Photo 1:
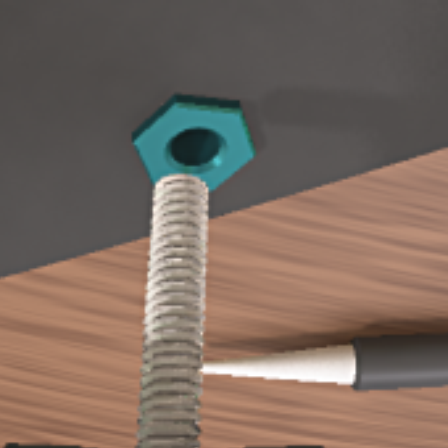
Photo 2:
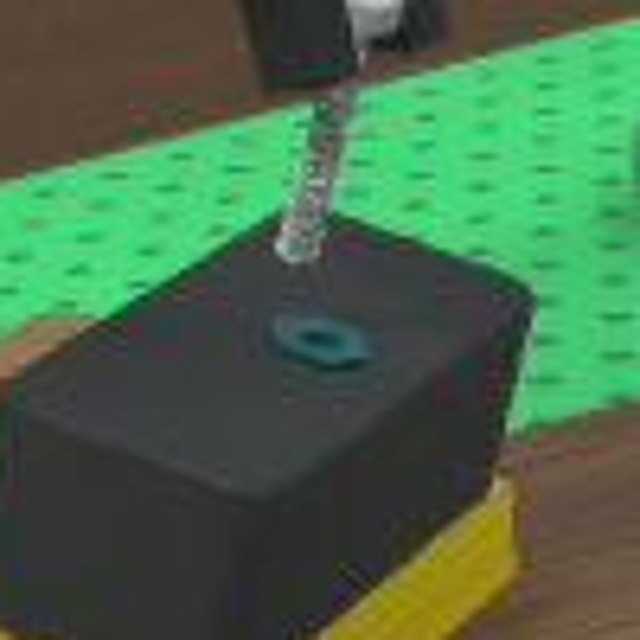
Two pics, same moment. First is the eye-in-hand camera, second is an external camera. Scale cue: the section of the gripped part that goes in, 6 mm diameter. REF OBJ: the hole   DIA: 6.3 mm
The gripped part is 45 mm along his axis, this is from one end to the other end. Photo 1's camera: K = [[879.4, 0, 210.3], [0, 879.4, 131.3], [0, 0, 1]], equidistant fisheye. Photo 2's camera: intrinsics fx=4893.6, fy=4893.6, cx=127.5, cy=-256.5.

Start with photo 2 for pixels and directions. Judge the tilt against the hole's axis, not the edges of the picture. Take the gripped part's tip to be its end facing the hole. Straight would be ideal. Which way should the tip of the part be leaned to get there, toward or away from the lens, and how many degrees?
Toward the lens, 12°

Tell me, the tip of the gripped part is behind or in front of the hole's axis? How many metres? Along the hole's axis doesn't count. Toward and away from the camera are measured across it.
Behind, 0.0005 m

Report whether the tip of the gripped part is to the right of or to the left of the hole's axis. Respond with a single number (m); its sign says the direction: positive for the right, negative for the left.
-0.0057

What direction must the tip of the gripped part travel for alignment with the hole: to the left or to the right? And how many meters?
Right, 0.0057 m
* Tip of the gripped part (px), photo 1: (181, 189)
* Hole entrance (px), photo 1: (196, 151)
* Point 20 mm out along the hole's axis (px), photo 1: (219, 280)
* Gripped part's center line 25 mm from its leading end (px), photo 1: (169, 406)
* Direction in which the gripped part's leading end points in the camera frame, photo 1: [0.02, -0.76, 0.65]
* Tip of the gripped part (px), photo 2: (296, 253)
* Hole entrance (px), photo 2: (320, 336)
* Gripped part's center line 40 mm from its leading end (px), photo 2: (357, 11)
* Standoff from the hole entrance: 0.0111 m
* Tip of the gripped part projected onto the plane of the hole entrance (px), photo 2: (280, 325)
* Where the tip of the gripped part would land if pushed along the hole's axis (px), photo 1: (171, 122)

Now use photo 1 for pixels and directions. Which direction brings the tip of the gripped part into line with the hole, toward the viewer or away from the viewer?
Away

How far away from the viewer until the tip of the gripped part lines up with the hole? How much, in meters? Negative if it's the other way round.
0.0053

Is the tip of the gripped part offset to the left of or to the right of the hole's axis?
Left
